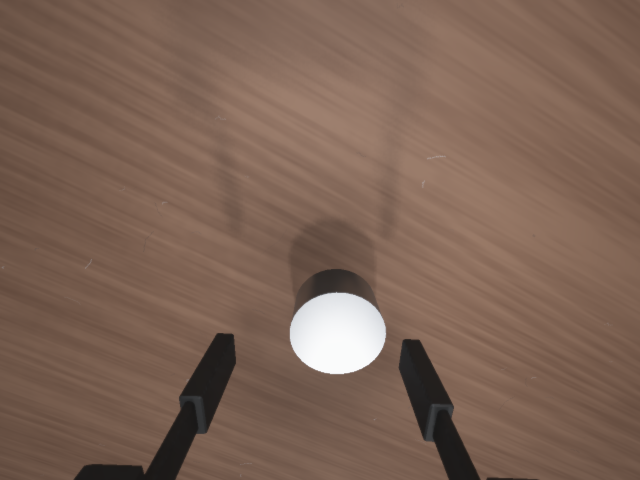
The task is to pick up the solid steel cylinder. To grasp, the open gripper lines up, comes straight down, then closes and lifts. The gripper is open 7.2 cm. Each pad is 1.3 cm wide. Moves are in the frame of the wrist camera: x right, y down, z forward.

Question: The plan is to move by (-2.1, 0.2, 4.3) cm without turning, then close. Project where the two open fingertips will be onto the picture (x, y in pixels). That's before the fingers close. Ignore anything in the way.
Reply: (223, 322) and (343, 326)

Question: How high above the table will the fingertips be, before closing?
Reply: 0.4 cm

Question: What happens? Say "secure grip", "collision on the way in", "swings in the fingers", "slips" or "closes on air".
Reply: collision on the way in
